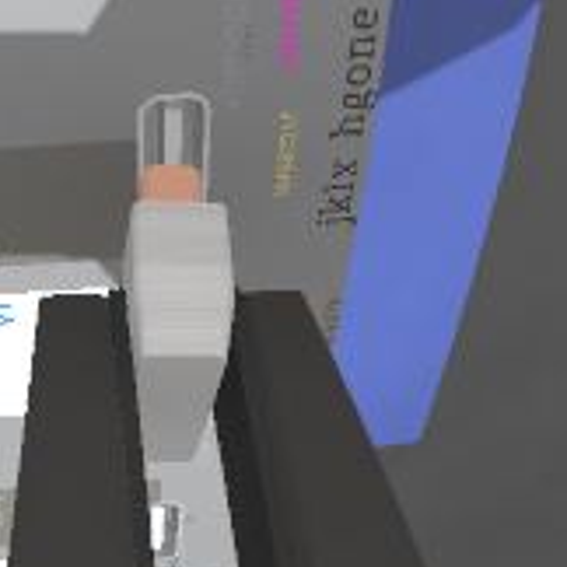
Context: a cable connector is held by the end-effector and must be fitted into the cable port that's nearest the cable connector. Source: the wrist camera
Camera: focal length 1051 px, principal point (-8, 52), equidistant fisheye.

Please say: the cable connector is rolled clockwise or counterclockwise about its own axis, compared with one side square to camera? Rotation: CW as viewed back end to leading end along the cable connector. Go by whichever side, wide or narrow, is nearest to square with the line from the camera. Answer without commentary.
clockwise
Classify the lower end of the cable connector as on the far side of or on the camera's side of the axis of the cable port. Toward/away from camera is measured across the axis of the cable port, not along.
far side
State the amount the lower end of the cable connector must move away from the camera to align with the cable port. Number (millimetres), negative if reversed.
-1
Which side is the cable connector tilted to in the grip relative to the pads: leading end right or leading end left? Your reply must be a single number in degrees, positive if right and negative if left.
4
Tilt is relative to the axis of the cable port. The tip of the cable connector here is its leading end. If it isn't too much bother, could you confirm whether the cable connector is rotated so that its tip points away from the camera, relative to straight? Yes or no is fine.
No
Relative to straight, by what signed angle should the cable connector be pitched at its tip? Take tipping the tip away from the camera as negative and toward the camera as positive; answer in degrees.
-6°
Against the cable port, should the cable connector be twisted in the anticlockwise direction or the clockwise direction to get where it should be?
anticlockwise
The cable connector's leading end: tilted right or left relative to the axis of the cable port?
right
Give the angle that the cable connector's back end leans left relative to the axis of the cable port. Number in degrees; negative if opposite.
5
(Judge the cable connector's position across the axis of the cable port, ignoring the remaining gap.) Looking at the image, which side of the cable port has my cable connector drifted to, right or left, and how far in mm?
Left, 2 mm
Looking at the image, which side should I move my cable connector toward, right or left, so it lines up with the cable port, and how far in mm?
Right, 2 mm
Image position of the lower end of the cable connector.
(162, 221)
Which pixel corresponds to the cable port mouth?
(173, 165)
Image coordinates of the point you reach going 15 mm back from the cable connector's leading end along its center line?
(167, 331)
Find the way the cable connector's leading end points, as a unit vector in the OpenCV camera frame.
[0.07, -0.65, 0.75]
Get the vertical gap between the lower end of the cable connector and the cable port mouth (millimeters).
7
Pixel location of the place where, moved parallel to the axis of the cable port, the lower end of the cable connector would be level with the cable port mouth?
(155, 178)
